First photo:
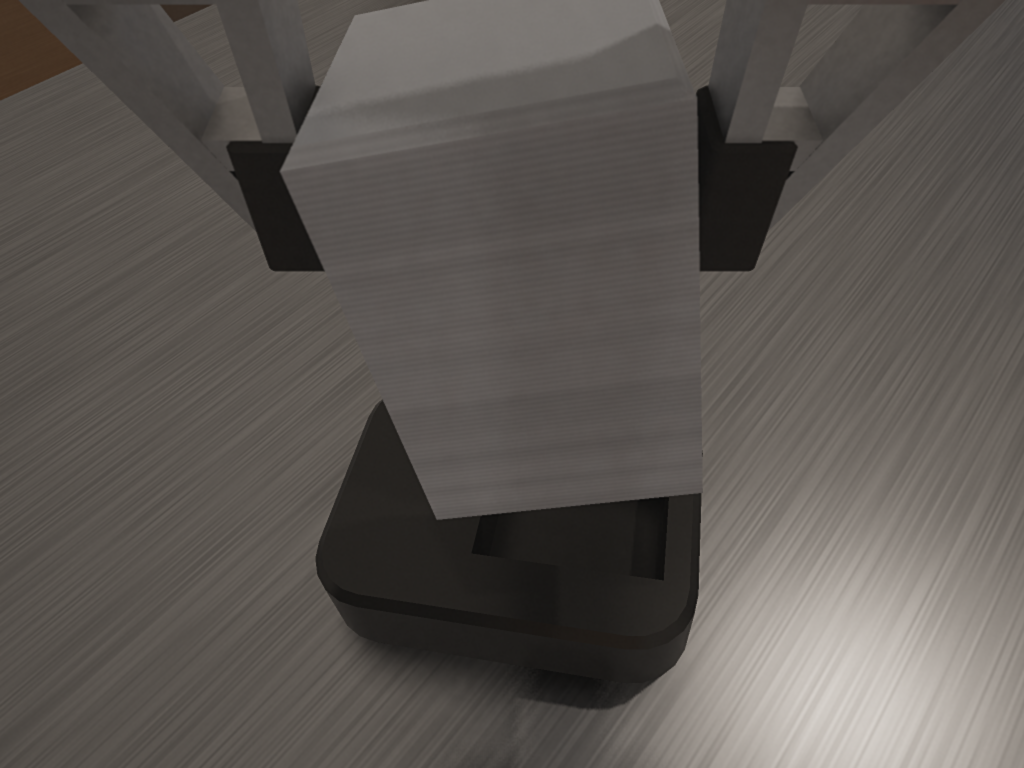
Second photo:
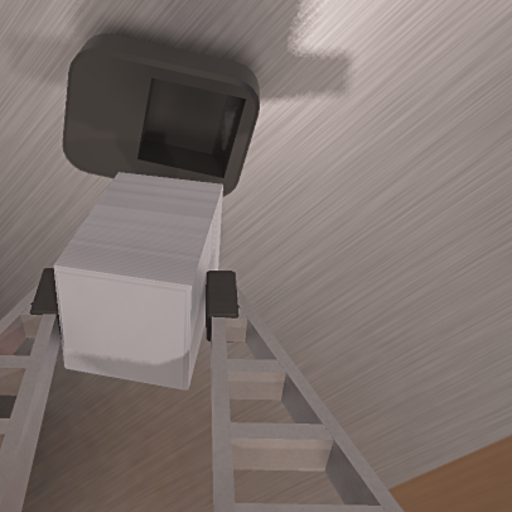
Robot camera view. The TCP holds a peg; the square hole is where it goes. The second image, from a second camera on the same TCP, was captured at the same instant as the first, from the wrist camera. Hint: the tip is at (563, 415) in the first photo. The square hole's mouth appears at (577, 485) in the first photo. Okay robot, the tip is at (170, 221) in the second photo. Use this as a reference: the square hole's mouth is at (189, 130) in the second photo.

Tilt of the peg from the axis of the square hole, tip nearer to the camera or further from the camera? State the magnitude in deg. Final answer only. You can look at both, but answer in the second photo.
4° further

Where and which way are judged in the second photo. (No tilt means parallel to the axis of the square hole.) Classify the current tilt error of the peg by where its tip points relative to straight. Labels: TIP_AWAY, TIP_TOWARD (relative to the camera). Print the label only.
TIP_AWAY

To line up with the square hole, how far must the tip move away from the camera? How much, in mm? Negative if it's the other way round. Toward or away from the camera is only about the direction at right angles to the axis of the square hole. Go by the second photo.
-13

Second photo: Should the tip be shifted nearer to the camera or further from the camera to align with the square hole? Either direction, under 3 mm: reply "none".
Nearer

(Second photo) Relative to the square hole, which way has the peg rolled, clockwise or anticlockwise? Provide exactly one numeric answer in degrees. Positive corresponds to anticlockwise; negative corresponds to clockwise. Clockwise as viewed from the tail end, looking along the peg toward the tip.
+11

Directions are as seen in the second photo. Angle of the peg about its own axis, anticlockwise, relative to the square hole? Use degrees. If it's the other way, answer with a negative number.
+11

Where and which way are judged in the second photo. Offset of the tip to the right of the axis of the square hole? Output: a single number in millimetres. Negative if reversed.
0

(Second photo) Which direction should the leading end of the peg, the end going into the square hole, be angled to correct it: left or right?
left

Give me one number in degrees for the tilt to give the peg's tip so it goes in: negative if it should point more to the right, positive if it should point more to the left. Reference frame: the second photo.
+7°
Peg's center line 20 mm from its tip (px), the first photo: (538, 297)
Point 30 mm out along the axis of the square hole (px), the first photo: (576, 376)
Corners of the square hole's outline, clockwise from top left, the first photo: (507, 406), (673, 423), (663, 580), (471, 553)
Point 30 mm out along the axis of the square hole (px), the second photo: (180, 176)
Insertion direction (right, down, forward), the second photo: [0.09, -0.53, 0.85]
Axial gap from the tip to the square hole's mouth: 36 mm
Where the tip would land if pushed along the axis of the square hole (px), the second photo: (182, 160)
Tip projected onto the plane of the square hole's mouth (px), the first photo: (568, 547)
